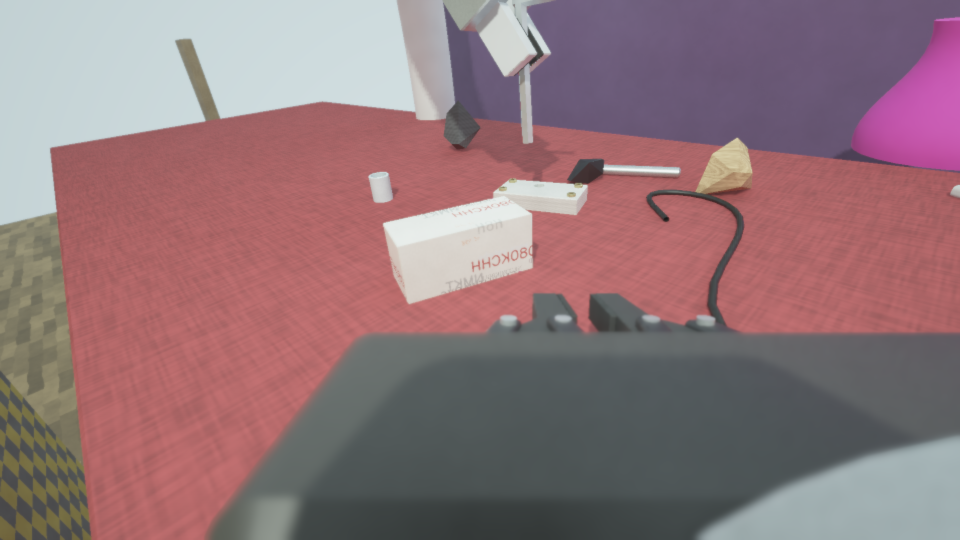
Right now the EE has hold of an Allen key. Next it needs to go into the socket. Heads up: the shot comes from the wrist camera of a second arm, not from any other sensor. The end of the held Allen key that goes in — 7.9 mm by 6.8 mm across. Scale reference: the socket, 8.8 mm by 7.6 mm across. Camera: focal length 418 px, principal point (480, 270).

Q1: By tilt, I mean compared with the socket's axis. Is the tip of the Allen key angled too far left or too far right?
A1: Too far right
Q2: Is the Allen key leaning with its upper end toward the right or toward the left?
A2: Its upper end is leaning toward the left.
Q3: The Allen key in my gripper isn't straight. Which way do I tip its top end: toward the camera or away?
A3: Toward the camera.
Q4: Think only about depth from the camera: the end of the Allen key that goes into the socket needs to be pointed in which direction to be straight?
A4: Away from the camera
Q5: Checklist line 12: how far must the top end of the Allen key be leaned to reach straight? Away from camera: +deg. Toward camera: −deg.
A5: -5.4°
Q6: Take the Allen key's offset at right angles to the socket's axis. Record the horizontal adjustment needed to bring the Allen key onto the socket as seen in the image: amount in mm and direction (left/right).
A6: 7.8 mm right
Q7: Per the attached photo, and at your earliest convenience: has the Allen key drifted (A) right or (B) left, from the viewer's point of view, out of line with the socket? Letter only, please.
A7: B
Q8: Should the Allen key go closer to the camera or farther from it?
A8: Farther
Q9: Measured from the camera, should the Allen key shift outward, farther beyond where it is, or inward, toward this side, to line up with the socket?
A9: Outward
